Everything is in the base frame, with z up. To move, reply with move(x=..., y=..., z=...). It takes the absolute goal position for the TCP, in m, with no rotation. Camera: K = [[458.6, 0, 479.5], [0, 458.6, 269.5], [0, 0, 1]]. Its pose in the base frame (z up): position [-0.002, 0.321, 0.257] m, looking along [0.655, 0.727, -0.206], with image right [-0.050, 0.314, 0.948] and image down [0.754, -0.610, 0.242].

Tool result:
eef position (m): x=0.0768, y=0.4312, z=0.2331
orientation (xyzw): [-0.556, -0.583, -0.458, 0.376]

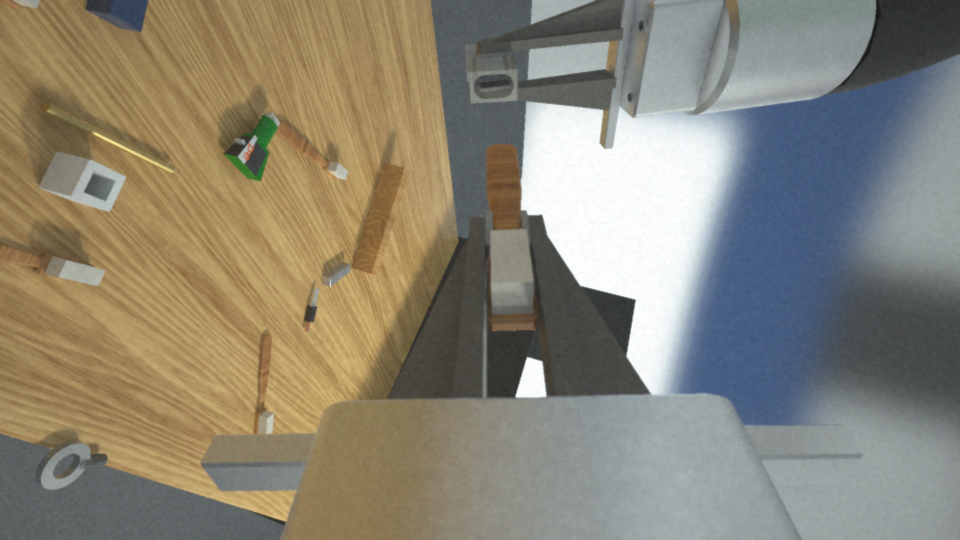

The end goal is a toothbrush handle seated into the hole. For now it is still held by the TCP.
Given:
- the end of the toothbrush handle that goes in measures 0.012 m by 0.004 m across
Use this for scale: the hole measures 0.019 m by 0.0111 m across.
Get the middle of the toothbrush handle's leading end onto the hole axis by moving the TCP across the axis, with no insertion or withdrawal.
move(x=0.0692, y=0.4308, z=0.2319)
